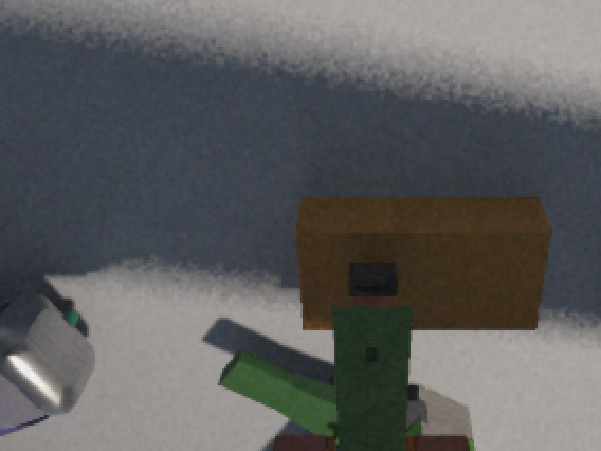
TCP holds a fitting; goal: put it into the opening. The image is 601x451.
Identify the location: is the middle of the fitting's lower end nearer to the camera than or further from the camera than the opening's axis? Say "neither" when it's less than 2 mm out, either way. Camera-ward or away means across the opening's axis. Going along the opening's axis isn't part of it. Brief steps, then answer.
Tip at (372,299), opening at (372,288)
Gap along the axis ≈ 3.4 mm
Pushed straight in, it lands at (372,288)
Its miss has a component of 0.0 px further from the camera
Scale that way ≈ 2.98 px/mm
Offset = 0.0 / 2.98 = 0.0 mm
Answer: neither
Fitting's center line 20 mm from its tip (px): (372,374)
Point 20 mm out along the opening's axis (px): (372,360)
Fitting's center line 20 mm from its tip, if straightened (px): (372,374)
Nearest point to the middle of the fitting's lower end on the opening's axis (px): (372,299)
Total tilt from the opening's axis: 0°
